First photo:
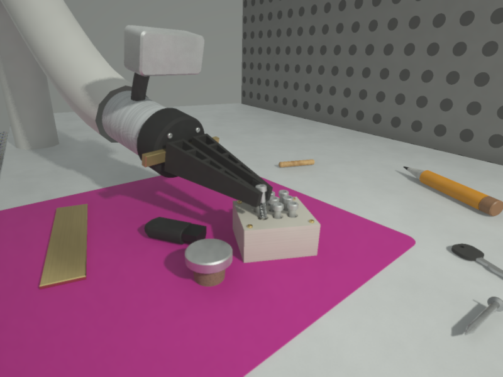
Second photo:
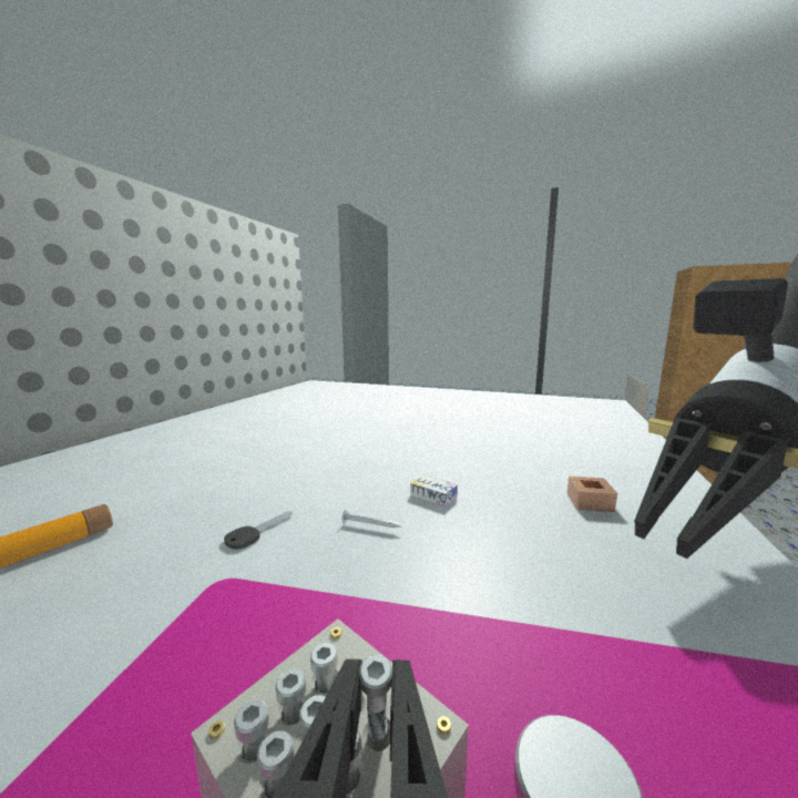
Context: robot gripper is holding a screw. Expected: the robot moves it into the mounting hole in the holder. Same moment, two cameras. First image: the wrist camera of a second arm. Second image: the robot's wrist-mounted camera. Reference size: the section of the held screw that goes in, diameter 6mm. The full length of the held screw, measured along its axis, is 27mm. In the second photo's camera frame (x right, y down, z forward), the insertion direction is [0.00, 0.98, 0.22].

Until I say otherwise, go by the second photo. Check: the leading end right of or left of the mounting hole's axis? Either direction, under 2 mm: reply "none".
none
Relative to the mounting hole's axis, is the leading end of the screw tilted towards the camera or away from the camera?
Away
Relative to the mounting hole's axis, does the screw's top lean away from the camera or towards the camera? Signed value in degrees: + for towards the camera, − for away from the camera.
8.2
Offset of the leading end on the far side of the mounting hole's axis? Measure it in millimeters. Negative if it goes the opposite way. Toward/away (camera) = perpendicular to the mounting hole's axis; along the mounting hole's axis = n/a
0.8
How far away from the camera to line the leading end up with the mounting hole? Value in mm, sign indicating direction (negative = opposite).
-0.8
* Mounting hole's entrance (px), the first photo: [262, 217]
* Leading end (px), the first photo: [263, 216]
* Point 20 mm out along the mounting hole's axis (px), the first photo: [263, 195]
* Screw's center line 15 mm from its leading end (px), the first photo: [262, 200]
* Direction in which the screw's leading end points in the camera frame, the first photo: [0.09, 0.95, 0.29]
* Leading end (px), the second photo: [377, 729]
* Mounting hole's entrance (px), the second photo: [379, 734]
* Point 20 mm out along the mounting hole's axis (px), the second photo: [378, 681]
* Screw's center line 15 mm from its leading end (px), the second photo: [376, 698]
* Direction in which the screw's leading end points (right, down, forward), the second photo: [0.00, 0.94, 0.35]
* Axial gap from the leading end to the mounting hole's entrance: 0.5 mm
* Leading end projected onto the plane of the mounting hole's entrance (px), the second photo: [377, 731]
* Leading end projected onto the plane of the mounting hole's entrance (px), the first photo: [263, 217]
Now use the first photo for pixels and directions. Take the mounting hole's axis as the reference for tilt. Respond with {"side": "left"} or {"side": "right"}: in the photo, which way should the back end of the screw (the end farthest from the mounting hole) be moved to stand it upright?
{"side": "right"}
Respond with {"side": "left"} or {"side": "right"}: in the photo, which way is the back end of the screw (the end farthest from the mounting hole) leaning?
{"side": "left"}
